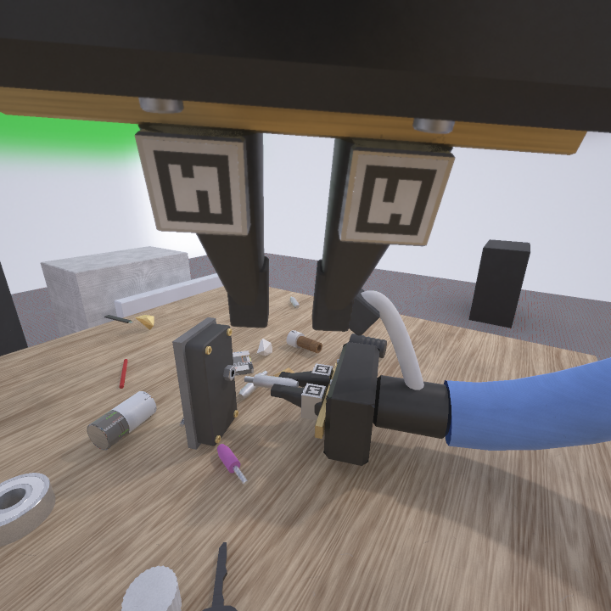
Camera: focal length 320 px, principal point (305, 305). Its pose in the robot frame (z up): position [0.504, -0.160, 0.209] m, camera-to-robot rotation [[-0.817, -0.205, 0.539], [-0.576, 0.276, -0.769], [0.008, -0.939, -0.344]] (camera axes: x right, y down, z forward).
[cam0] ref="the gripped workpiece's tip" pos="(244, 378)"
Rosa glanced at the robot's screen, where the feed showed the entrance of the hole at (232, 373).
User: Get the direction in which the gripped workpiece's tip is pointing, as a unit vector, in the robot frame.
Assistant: [0.94, 0.32, -0.06]
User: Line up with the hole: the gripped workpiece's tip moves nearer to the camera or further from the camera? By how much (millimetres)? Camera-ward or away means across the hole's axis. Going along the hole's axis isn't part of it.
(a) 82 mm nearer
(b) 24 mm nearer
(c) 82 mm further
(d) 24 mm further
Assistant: b
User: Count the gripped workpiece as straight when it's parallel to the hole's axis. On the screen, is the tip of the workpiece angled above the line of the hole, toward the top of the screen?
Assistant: No
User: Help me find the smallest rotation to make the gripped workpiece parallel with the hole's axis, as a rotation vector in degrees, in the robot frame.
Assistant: [1, -3, 2]
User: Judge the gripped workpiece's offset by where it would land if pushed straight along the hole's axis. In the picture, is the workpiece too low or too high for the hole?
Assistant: It's too low in the picture.
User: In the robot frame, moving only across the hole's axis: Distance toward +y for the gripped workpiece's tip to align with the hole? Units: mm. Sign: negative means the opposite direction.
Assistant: 16
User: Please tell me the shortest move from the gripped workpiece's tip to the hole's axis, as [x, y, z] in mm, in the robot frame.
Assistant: [-6.2, 16.5, 16.3]
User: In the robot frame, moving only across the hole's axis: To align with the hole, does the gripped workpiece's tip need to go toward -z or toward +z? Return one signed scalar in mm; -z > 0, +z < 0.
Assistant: -16
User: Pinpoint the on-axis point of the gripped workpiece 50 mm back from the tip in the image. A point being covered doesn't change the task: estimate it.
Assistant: (295, 385)
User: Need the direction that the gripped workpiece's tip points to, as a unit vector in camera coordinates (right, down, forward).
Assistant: [-0.96, -0.05, 0.28]
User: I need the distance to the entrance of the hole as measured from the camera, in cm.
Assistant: 29.0 cm
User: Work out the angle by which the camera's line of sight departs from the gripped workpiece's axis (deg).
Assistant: 64.3°
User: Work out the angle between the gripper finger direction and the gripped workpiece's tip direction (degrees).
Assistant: 4.1°
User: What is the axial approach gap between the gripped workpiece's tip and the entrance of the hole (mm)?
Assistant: 2 mm
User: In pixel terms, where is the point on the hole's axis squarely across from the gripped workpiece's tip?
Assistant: (235, 373)
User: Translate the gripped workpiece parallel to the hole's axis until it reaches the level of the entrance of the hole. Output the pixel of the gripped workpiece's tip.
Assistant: (242, 378)
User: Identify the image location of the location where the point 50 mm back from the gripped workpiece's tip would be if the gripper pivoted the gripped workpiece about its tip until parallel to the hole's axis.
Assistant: (296, 387)
